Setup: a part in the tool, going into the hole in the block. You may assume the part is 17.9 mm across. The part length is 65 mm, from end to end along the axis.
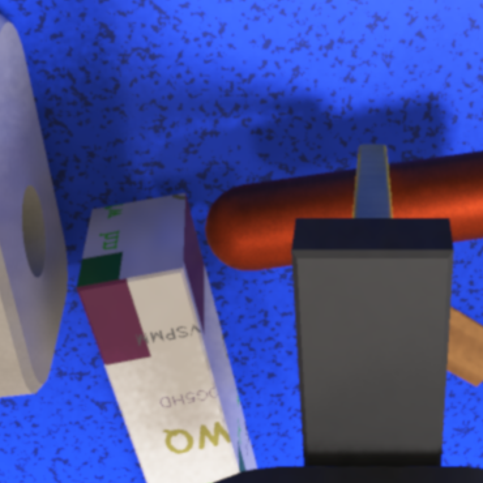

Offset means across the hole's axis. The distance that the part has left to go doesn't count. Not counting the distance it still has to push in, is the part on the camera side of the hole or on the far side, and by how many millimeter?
On the camera side, 1.9 mm.
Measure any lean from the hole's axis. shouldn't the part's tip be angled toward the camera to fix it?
yes
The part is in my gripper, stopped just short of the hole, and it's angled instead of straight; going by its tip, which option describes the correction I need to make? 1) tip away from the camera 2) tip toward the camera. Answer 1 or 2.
2
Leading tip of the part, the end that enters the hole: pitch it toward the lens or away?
Toward the lens
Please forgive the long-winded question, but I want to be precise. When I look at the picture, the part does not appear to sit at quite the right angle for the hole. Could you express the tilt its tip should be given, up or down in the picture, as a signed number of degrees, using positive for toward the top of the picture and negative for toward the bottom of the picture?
+3°
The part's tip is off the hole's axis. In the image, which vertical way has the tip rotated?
Down
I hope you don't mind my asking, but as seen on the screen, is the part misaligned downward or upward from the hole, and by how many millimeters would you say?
Downward, 3.4 mm
